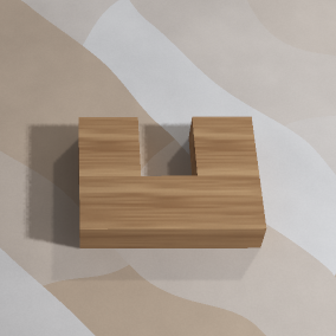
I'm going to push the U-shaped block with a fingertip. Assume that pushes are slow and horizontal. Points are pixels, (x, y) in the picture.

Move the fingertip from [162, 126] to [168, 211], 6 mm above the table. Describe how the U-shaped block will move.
It slides along with almost no turn.
